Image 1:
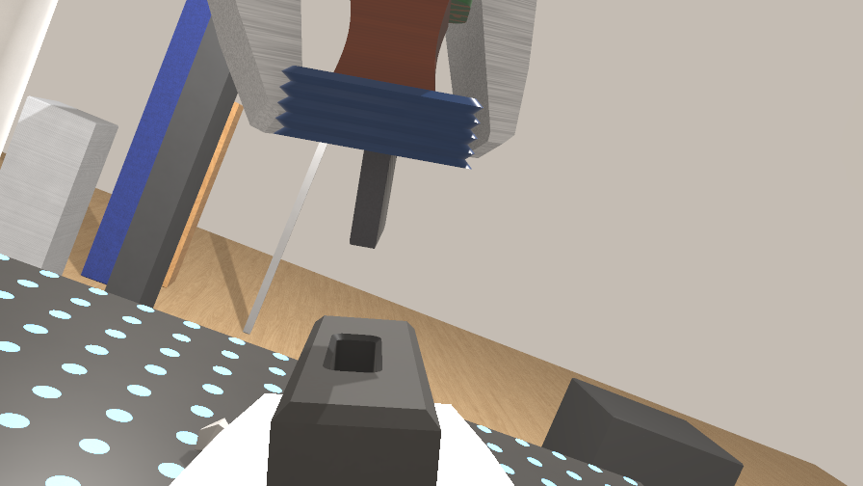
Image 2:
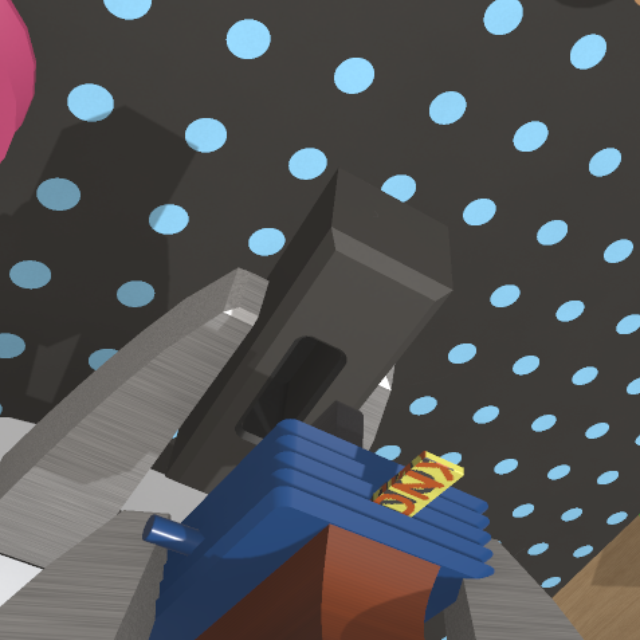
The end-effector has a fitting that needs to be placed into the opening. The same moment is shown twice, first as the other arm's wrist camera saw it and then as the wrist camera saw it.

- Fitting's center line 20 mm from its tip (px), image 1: (385, 130)
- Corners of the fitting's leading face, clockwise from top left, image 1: (362, 226), (383, 230), (374, 248), (349, 244)
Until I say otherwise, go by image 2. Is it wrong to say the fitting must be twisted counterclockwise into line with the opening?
No
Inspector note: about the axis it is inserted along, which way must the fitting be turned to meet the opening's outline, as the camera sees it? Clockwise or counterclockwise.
counterclockwise
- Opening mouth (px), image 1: (354, 350)
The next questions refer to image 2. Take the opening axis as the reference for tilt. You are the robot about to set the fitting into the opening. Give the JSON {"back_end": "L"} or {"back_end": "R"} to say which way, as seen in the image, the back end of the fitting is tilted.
{"back_end": "R"}
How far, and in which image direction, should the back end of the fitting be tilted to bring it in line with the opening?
2° to the left
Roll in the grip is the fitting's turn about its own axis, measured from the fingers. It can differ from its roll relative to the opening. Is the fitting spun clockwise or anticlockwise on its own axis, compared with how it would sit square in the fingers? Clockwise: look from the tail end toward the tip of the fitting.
Clockwise
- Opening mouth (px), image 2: (289, 395)
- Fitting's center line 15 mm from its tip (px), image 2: (304, 529)
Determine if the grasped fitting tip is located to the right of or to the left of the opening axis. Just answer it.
Right
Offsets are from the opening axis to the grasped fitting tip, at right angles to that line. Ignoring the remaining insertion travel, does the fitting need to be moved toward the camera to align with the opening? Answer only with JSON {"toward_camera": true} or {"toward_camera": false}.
{"toward_camera": false}
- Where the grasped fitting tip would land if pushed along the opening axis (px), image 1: (359, 338)
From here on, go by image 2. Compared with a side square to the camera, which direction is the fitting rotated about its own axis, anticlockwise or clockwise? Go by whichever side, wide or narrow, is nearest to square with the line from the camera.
Clockwise
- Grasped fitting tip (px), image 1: (368, 236)
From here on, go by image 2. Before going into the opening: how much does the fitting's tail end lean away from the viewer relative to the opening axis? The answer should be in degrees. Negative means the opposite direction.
7
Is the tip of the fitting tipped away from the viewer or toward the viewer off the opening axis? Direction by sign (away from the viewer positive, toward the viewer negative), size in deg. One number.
-7
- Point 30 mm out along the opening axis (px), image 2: (268, 533)
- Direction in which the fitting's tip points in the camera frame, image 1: [-0.18, 0.97, 0.18]
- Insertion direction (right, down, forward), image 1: [-0.09, 0.99, 0.08]
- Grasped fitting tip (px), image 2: (310, 442)
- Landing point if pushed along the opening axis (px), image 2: (320, 359)
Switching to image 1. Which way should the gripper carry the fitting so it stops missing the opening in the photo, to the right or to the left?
It should carry it to the left.
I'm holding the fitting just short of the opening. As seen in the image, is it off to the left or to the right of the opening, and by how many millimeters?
To the right, 0.8 mm
